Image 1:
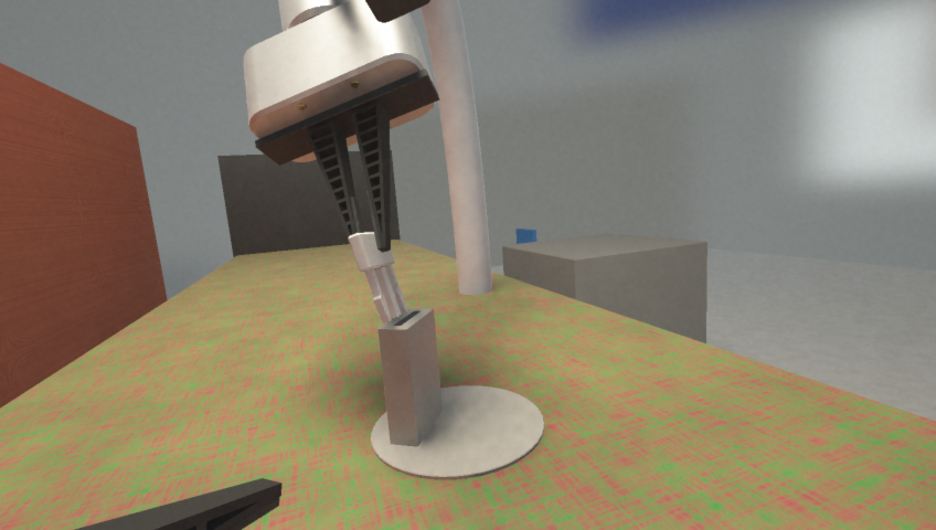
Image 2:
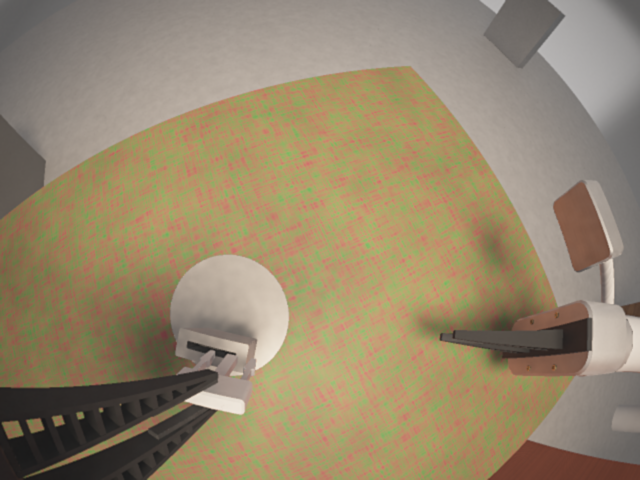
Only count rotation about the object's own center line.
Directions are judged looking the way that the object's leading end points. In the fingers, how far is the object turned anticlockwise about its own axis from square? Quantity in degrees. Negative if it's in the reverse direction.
-4
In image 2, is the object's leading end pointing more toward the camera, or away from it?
away
